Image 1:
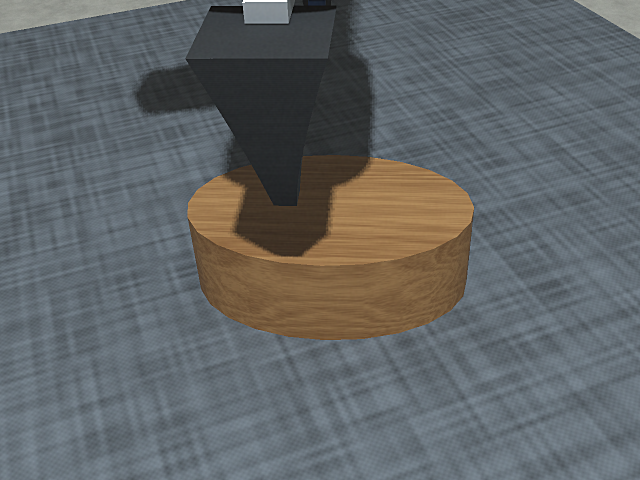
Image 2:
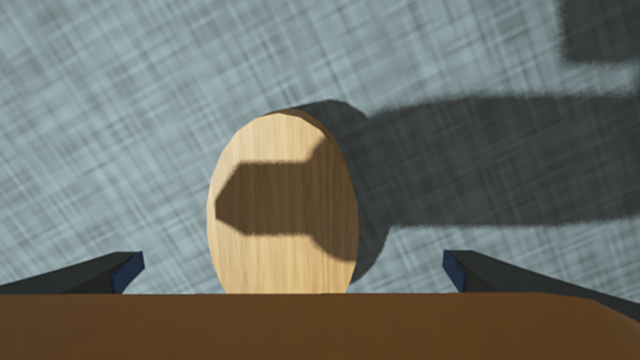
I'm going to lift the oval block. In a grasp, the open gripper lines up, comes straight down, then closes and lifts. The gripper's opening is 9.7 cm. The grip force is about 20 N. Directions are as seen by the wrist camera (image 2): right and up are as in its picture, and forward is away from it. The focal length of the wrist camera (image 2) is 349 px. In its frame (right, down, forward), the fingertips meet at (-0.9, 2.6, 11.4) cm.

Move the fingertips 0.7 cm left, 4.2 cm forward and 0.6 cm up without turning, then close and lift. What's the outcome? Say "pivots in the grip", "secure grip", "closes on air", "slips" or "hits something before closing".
secure grip

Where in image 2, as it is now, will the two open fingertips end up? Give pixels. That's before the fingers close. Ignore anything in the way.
(176, 224) and (393, 223)

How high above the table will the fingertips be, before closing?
2.8 cm
